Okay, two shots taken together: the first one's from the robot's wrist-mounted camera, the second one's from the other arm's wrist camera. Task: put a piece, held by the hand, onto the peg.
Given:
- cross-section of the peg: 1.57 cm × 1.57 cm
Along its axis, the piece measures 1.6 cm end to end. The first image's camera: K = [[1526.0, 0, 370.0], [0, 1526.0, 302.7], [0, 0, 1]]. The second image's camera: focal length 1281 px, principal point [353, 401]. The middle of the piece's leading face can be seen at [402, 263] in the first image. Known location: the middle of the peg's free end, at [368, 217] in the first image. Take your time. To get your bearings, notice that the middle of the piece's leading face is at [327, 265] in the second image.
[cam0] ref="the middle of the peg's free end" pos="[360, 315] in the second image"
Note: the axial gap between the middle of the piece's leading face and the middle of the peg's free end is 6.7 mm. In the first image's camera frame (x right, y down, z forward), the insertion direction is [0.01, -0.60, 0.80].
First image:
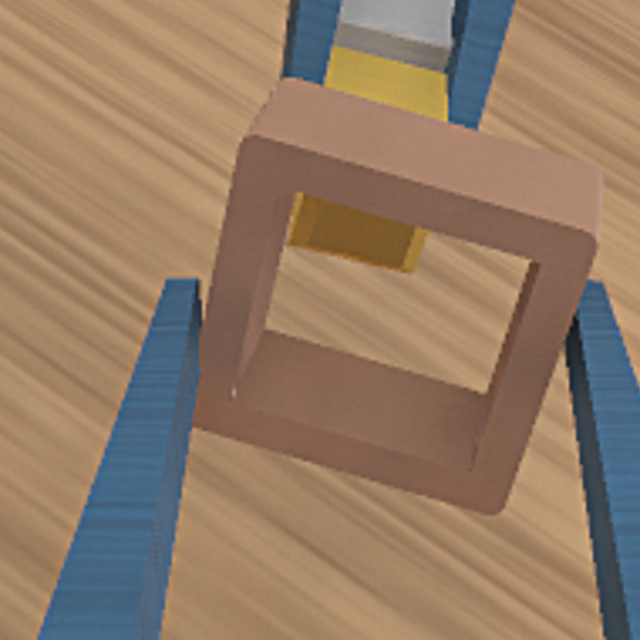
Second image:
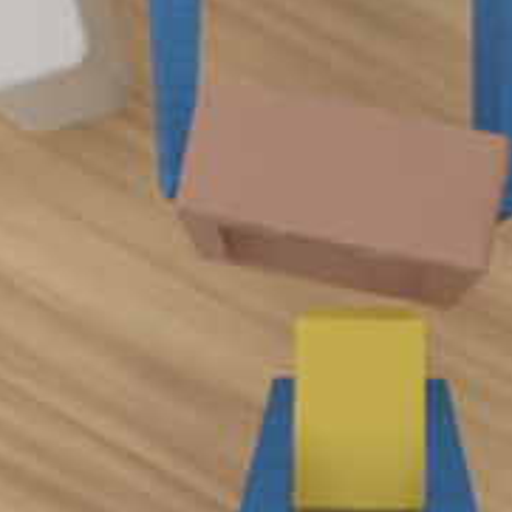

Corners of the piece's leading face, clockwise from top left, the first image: [278, 71], [609, 167], [513, 437], [218, 349]
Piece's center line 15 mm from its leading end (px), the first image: [380, 329]
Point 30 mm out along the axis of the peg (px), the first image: [364, 381]
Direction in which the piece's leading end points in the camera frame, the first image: [0.17, -0.49, 0.85]
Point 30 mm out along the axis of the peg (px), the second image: [362, 92]
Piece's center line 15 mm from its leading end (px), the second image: [350, 154]
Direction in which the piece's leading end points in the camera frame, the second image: [-0.20, 0.98, -0.05]
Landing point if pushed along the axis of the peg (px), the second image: [326, 316]
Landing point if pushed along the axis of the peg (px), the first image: [401, 230]
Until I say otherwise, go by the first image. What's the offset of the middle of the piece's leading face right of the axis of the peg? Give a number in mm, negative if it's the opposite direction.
4.0
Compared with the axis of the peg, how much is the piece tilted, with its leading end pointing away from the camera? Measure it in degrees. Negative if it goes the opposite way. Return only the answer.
7
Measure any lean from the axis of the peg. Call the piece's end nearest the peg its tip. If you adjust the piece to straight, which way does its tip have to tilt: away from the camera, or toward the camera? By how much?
Toward the camera, 7 degrees
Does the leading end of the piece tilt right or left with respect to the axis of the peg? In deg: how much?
Right, 9°
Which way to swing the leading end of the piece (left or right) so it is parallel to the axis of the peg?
Left
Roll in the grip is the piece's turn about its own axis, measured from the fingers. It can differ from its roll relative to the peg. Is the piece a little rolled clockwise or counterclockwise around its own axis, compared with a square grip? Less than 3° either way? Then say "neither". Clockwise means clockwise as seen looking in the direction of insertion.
Clockwise
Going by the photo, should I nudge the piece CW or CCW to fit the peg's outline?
Nudge it 3° CW.
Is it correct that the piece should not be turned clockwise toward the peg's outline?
No
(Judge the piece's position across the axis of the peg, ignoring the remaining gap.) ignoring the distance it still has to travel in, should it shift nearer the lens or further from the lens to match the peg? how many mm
nearer the lens, 1.8 mm
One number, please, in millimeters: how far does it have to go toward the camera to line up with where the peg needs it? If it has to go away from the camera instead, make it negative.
+1.8 mm
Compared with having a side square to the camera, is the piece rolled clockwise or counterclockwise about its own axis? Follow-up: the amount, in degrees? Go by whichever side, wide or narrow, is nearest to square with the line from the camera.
Counterclockwise, 2°
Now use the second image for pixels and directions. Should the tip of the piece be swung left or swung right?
It should be swung right.
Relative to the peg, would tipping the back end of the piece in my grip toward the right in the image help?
No
